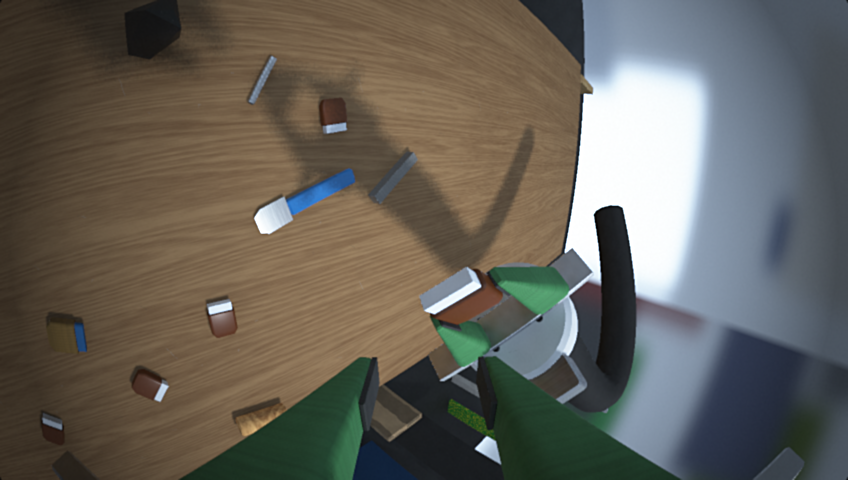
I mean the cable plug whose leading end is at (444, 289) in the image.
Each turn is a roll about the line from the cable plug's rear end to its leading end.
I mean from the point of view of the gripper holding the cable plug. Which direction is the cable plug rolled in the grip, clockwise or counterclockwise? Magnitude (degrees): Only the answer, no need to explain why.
Counterclockwise, 7°
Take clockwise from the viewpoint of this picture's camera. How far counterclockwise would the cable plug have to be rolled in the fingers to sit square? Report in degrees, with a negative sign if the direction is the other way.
7
